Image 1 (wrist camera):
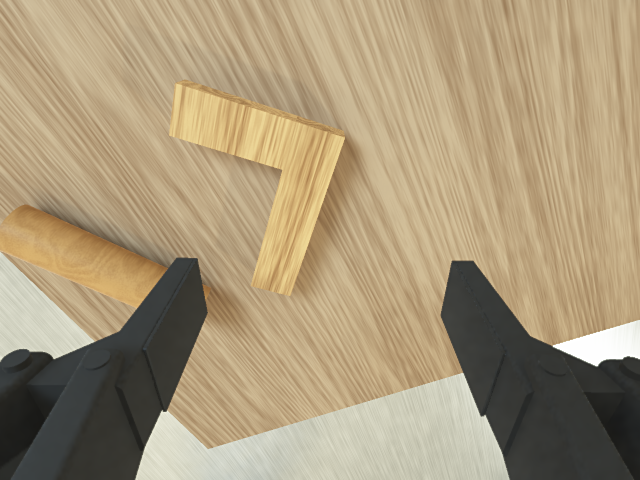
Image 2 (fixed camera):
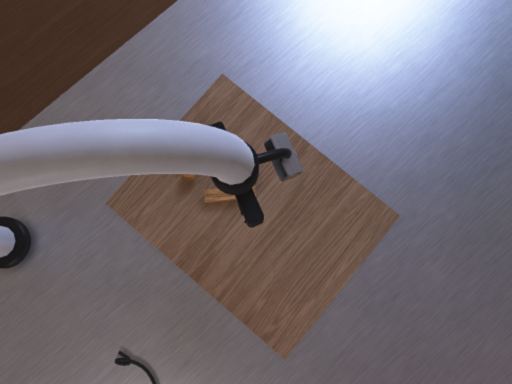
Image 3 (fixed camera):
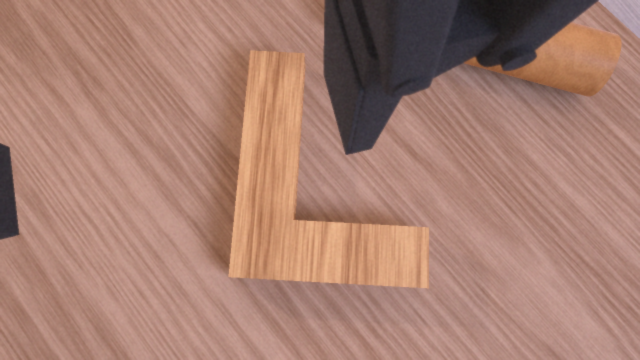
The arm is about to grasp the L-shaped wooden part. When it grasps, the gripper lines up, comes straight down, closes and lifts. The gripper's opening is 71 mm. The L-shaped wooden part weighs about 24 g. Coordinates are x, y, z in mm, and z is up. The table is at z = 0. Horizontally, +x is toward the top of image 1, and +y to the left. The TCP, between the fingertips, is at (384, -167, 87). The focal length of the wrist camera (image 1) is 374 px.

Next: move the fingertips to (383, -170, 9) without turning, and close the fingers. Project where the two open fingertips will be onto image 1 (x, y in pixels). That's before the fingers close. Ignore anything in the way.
(255, 188) and (405, 189)

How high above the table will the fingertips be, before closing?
9 mm

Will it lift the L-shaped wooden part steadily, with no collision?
Yes.
